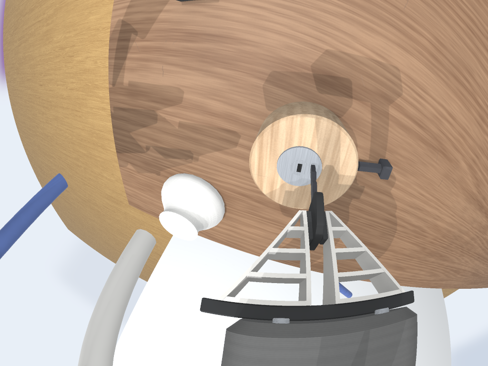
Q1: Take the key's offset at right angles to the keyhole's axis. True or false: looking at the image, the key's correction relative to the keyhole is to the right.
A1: False

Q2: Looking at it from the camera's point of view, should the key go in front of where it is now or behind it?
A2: behind

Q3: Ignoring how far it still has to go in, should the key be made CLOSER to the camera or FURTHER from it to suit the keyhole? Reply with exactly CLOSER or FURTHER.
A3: FURTHER

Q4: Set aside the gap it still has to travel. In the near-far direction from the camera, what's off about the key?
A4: It's too near the camera.

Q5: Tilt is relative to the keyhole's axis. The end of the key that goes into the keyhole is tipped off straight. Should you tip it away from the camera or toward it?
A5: away
